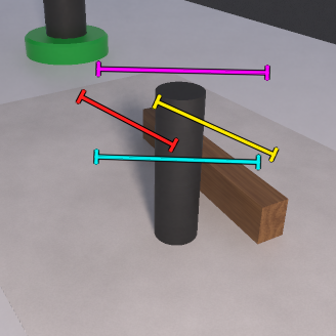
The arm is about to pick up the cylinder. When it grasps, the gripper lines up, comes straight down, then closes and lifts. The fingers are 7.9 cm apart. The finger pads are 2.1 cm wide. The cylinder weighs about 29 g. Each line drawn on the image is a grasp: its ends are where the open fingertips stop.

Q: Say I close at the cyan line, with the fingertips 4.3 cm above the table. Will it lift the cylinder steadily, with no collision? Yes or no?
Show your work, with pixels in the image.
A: Open fingertips: [96, 156] and [258, 162]
Way in: clear.
The fingers overlap it by 3.6 cm from their tips.
Width at the pads: 2.2 cm
Once gripped, the pads press on it head-on.
Weight: about 29 g
Center of mass: [177, 166], 0.1 cm horizontally from the middle of where it's gripped
The pads can hold that.
Answer: Yes
